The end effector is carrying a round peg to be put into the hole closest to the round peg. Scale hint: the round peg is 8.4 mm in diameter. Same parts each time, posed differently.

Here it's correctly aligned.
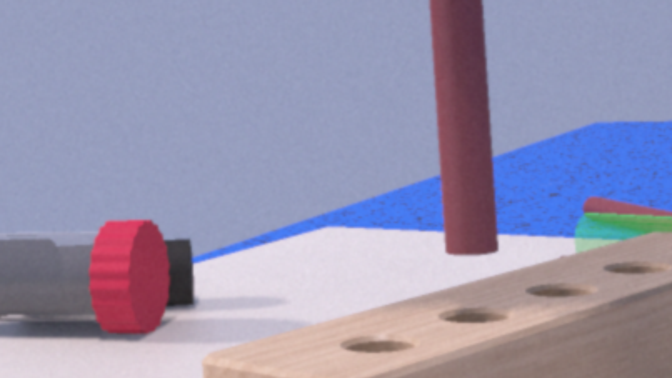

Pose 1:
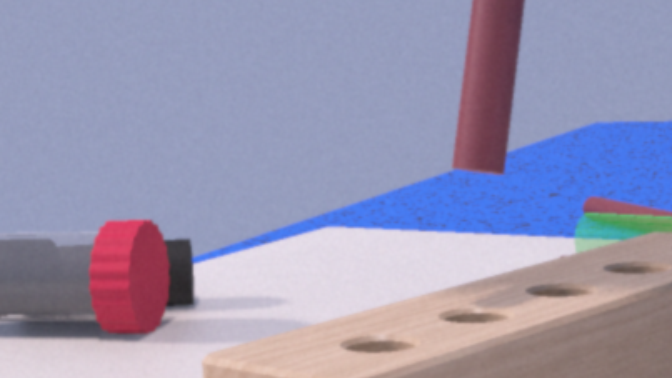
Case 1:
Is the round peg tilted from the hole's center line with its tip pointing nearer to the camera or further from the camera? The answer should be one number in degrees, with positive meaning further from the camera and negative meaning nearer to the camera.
-9.8
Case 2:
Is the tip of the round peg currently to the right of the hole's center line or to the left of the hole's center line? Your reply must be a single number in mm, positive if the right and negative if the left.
1.7
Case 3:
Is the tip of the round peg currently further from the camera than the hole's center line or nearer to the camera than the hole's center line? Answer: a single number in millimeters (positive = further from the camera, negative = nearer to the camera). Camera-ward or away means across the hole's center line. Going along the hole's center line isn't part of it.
3.9
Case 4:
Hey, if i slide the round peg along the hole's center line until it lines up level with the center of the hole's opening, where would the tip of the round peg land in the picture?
(486, 309)

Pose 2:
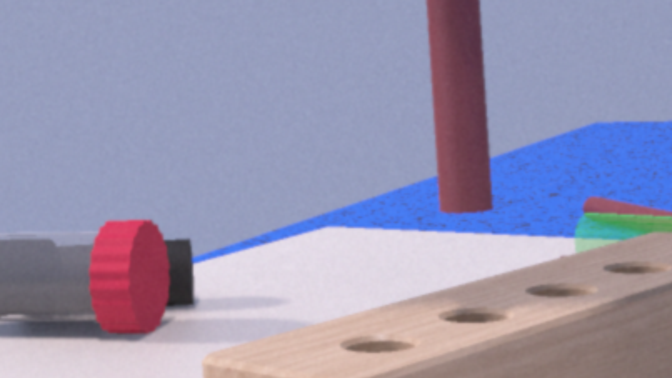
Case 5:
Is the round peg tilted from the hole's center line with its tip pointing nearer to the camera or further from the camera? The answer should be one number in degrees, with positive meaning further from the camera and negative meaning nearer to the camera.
-0.3
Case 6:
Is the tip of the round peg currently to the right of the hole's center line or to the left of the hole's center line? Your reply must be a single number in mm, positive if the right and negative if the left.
-0.5
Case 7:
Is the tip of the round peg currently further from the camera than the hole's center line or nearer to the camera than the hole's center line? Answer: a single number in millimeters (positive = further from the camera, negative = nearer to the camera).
-0.9
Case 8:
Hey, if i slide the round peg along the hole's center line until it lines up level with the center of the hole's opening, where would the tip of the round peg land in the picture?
(473, 316)

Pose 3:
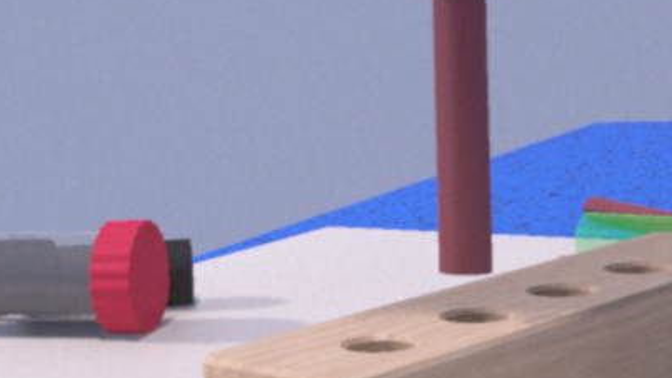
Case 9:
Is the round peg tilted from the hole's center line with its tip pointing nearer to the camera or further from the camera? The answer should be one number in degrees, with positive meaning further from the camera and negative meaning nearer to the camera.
-2.7
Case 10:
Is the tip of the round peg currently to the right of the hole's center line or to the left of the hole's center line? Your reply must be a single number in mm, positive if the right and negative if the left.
-1.2
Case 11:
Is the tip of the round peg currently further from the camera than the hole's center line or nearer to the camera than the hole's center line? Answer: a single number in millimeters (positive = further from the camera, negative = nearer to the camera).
-4.0
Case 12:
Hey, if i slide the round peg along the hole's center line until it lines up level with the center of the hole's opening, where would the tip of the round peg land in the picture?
(468, 320)

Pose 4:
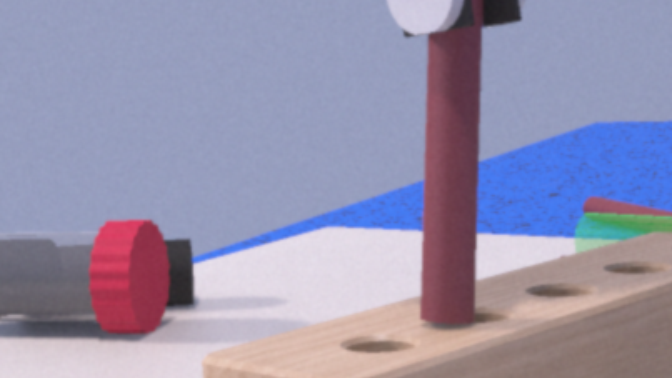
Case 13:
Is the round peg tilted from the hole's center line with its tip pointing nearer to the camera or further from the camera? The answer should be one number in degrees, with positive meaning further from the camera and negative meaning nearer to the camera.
-5.6
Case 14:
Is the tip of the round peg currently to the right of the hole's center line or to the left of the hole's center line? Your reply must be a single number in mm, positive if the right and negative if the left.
-4.5
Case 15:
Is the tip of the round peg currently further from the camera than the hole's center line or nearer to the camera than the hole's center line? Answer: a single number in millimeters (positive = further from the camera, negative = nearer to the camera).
-6.7
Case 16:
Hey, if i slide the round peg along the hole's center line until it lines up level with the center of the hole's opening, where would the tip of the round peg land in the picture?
(447, 325)

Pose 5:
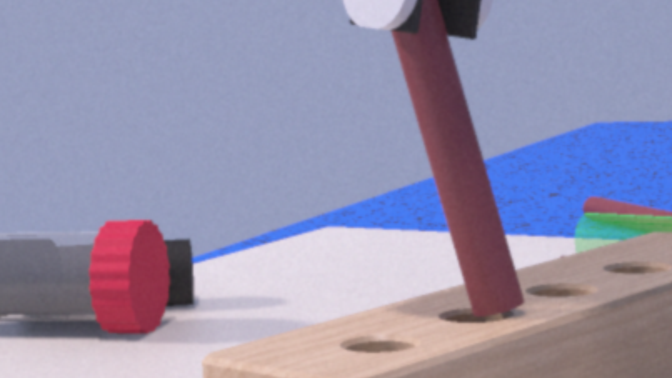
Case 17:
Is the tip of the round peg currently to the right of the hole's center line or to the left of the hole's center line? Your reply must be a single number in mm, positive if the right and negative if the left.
3.6
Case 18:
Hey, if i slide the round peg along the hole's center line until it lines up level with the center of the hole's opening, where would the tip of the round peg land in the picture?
(499, 314)

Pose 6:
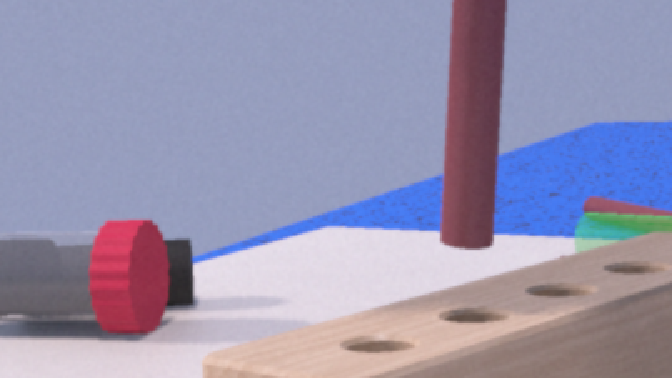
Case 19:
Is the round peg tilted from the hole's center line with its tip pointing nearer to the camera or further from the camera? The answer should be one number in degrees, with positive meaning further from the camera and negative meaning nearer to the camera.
6.7
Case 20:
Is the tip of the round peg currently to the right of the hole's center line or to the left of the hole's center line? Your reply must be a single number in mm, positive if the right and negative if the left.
-0.8
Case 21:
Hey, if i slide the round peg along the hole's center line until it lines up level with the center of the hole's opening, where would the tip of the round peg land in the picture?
(471, 315)

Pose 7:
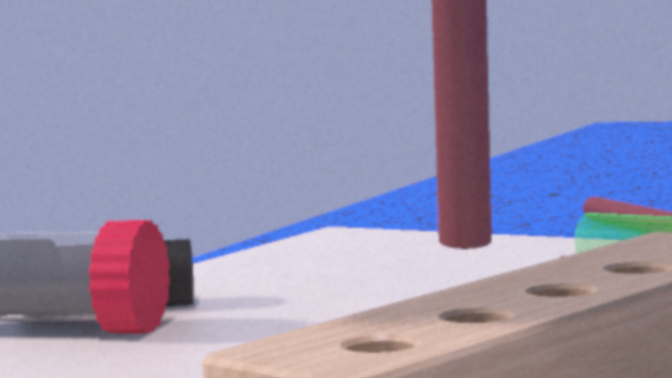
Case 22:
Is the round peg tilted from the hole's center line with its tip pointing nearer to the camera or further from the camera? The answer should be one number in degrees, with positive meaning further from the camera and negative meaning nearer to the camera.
10.0
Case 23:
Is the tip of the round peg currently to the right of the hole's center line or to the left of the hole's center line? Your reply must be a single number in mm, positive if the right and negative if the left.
-1.0
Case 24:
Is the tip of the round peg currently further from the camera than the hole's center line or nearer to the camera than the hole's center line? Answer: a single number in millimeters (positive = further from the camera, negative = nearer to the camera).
-2.7
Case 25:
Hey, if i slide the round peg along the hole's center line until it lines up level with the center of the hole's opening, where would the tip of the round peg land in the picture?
(470, 318)
